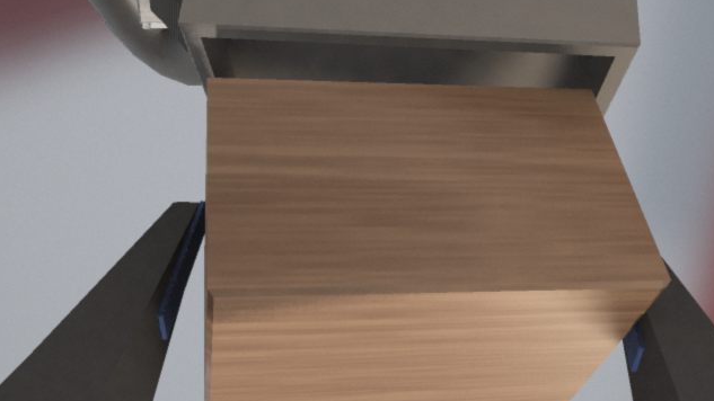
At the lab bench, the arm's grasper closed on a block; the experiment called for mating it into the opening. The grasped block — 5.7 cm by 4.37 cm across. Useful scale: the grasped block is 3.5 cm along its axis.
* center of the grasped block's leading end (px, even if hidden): [381, 175]
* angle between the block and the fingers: 18 degrees
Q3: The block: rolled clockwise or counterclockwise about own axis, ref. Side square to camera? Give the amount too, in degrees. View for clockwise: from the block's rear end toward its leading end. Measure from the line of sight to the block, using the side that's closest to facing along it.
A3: clockwise, 16 degrees
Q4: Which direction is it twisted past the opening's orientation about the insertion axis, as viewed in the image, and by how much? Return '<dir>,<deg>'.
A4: clockwise,11
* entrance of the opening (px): [401, 125]
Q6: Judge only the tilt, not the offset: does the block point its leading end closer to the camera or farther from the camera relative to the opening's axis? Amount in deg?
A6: farther, 14 degrees
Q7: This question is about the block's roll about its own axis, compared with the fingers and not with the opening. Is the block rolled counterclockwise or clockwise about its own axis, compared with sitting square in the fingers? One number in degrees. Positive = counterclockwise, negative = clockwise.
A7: -10
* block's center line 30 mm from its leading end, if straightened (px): [368, 356]
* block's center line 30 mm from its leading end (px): [409, 338]
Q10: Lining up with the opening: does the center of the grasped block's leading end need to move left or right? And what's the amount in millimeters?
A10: right, 3 mm
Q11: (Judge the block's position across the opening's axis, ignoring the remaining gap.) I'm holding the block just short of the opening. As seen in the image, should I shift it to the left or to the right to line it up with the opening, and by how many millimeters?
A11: To the right, 3 mm
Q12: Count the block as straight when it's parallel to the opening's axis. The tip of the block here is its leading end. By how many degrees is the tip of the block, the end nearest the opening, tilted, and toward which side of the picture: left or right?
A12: 11° to the left
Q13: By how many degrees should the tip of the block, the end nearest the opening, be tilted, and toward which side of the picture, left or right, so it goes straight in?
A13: 11° to the right
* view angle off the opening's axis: 61 degrees
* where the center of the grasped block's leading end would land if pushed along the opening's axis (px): [384, 124]
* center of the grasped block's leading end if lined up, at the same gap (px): [398, 176]
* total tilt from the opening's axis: 17 degrees
